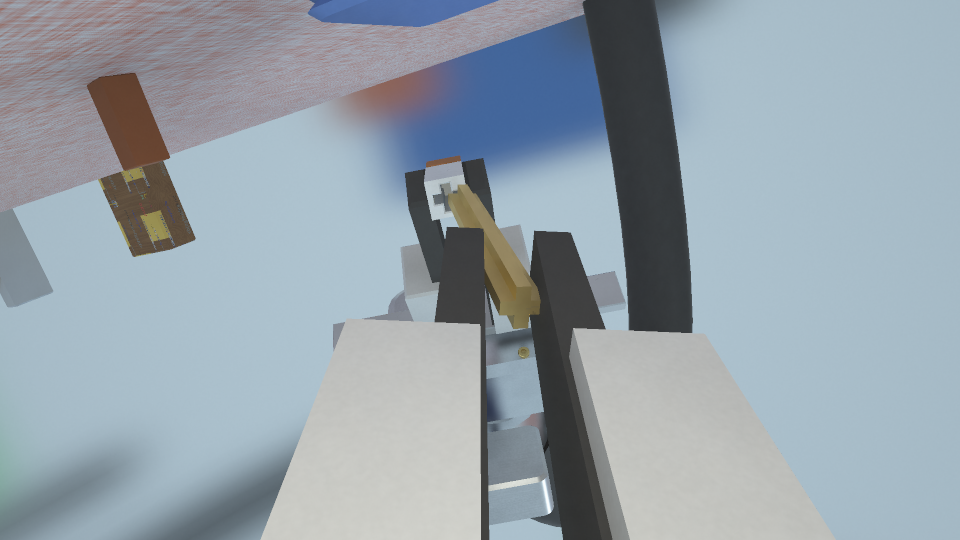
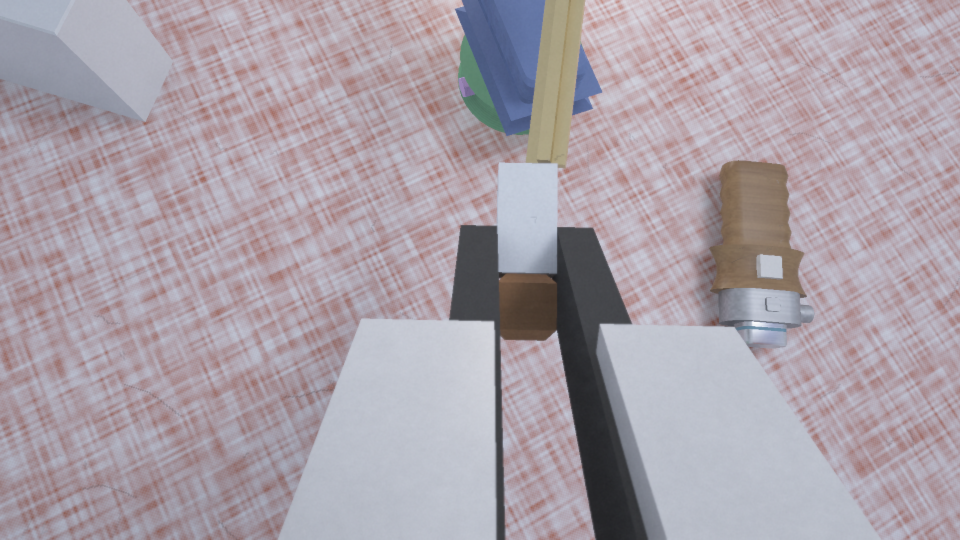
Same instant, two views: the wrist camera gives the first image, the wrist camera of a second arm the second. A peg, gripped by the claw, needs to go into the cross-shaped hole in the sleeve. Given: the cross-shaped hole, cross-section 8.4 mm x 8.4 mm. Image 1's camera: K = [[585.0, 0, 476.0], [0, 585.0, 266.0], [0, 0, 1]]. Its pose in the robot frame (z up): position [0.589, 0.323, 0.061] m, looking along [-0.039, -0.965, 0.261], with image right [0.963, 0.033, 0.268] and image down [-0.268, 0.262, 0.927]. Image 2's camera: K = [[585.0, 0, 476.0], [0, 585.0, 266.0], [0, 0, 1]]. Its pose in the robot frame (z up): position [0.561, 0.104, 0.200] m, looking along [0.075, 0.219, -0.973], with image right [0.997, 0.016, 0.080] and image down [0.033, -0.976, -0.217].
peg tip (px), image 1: (461,198)
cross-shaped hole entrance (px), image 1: (447,197)
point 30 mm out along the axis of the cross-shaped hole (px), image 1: (449,226)
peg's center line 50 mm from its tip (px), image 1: (495,259)
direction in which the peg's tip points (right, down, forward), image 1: [-0.17, -0.37, 0.91]
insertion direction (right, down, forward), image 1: [-0.06, -0.35, 0.94]
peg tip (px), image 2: (545,165)
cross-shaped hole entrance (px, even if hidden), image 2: (526,171)
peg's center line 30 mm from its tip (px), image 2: (562,28)
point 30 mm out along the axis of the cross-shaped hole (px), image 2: (527,37)
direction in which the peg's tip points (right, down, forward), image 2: [-0.13, 0.99, -0.08]
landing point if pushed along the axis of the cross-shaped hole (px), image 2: (545,171)
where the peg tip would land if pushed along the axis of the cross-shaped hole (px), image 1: (461,197)

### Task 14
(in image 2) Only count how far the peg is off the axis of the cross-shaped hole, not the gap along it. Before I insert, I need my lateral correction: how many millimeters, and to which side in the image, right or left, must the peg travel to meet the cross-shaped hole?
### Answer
4.1 mm, left

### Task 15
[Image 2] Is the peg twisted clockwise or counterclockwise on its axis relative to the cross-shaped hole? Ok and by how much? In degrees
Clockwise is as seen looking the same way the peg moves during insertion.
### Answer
clockwise, 13°

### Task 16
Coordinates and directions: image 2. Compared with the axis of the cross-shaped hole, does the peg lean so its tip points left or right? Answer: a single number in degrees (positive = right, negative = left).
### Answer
-6

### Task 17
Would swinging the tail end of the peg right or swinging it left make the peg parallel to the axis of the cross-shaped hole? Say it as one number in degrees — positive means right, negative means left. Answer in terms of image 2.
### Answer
-6

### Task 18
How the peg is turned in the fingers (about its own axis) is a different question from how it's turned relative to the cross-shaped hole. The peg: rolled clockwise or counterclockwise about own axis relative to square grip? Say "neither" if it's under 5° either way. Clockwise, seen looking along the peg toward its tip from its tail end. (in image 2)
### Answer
neither

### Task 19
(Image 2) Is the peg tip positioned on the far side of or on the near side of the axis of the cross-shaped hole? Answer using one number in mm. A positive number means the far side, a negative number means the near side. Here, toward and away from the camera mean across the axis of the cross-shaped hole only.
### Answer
-0.2

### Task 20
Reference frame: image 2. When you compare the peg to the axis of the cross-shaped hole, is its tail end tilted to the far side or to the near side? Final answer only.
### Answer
near side

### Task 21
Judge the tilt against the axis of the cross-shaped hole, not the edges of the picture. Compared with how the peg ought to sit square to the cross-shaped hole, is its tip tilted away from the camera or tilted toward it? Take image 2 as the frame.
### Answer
Away from the camera
